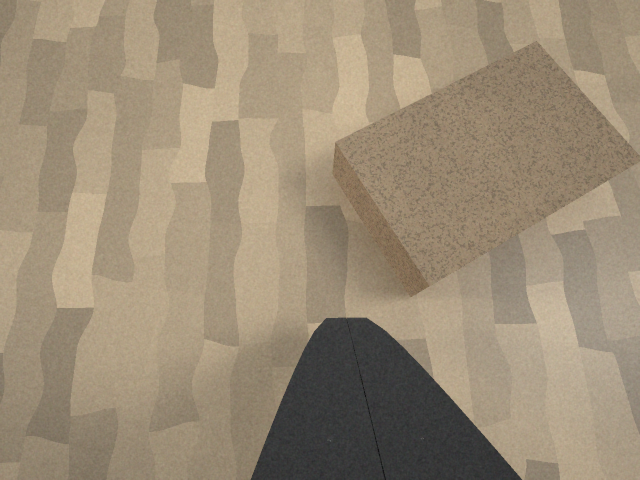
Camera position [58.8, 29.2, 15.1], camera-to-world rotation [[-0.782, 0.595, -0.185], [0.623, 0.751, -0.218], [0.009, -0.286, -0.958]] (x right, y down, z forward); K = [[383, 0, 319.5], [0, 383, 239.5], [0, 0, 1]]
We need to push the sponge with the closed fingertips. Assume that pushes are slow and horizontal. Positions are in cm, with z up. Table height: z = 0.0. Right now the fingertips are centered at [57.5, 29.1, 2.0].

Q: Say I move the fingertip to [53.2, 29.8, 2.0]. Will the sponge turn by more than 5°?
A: Yes

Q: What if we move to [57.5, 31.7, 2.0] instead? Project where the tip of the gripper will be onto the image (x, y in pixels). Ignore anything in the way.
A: [397, 390]

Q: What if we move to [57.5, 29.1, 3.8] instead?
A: [350, 321]
